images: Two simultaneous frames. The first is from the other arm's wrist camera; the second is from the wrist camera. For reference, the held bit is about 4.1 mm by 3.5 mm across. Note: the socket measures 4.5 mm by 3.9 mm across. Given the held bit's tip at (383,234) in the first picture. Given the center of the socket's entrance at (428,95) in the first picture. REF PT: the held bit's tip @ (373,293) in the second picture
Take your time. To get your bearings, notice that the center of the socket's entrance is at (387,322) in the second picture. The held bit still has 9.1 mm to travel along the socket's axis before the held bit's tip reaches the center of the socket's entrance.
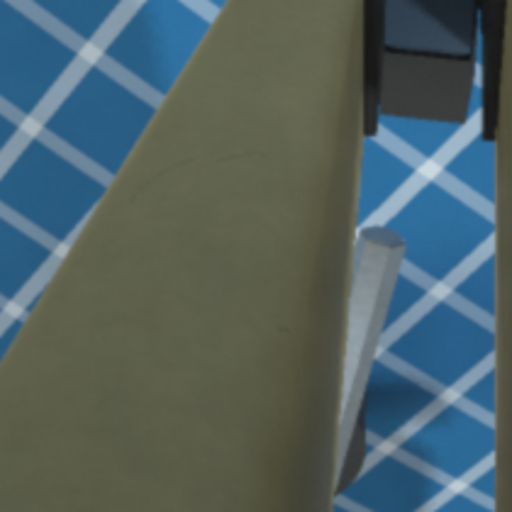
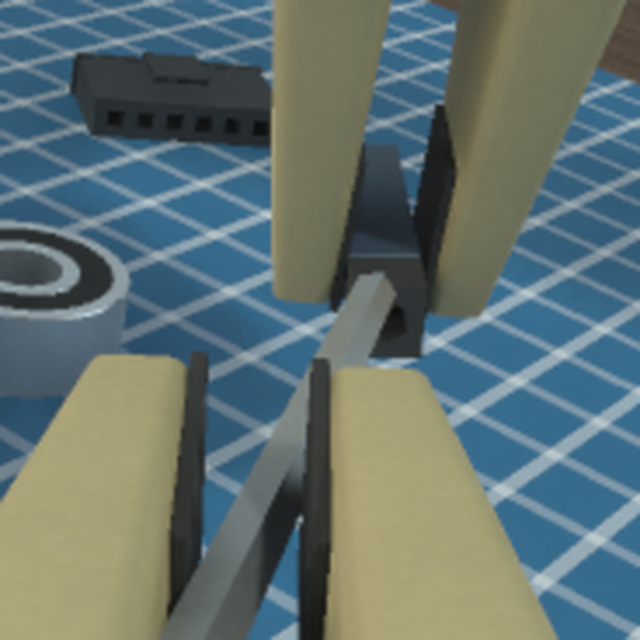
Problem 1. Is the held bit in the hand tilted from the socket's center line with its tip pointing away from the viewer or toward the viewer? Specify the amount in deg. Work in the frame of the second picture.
17 deg away

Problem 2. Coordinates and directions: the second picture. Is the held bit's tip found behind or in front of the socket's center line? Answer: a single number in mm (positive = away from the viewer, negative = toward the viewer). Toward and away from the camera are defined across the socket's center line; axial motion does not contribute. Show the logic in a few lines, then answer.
The second picture: tip at (373,293), socket at (387,322)
The first picture: tip at (383,234), socket at (428,95)
Let g be the gap along the axis, d the offset away from the second picture's camera, and s the offset to the right in the second picture
s ≈ -0.9 mm
In the second picture it looks -2.7 mm out along the axis: 0.48 g + 0.87 d = -2.7
In the first picture it looks 11.7 mm out along the axis: 0.85 g - 0.51 d + 0.14 s = 11.7
Solving: g = 9.1 mm, d = -8.1 mm
=> -8.1

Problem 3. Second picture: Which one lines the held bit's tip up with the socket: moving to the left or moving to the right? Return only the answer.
right

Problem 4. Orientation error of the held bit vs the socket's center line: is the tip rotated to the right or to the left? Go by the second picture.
right
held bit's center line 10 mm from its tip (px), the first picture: (355,336)
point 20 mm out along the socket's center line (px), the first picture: (418,278)
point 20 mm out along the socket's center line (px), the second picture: (404,436)
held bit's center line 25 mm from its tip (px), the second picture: (339,362)
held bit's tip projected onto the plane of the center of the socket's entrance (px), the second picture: (366,246)
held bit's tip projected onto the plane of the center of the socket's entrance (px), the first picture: (387,143)
